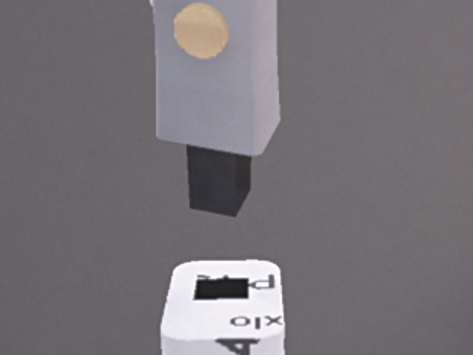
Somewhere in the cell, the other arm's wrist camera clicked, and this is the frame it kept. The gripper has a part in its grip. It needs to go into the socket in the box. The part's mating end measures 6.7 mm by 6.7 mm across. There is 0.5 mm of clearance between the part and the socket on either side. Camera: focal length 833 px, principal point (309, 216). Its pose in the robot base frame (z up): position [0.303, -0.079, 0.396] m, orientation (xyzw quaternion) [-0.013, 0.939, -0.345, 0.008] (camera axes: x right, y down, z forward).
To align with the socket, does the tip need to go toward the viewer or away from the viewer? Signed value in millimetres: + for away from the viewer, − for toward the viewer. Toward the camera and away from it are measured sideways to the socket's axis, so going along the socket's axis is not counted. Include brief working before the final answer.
Tip at (220, 199), socket at (221, 288)
Gap along the axis ≈ 12.1 mm
Pushed straight in, it lands at (222, 280)
Its miss has a component of 8.4 px away from the viewer
Scale that way ≈ 2.8 px/mm
Offset = 8.4 / 2.8 = 3.0 mm
So: -3.0
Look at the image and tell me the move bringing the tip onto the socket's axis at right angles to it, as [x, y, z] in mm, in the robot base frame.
[-0.2, 2.6, 1.5]
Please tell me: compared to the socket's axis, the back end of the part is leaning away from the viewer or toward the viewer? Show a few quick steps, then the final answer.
If it were straight, the part would be seen about 72° from end-on
It's seen about 53° from end-on
Its back end leans 72 - 53 = 19° toward the viewer, so its tip points away from the viewer
So: Toward
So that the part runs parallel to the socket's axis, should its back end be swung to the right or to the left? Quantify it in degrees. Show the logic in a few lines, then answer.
Tip at (220, 199)
20 mm back along its center line: (217, 70)
If it were straight, that would be at (217, 54)
The difference has a component of 0.1 px to the right
At about 7.88 px/mm, that's 0.1 / 7.88 = 0.0 mm
Its back end leans asin(0.0 / 20) = 0° that way
So: 0°
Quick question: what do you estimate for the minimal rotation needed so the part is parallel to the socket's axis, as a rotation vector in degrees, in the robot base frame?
[19, 2, 1]
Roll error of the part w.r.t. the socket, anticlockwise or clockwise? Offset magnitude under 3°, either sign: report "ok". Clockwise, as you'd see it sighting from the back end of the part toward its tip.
Clockwise
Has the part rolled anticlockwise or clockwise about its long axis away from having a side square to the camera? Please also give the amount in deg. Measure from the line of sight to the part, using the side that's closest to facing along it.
Clockwise, 20°
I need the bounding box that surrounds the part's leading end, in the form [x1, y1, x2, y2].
[189, 182, 251, 218]
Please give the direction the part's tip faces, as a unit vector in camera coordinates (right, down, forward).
[-0.05, 0.79, 0.61]
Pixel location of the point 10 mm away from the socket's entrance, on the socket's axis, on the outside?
(220, 221)
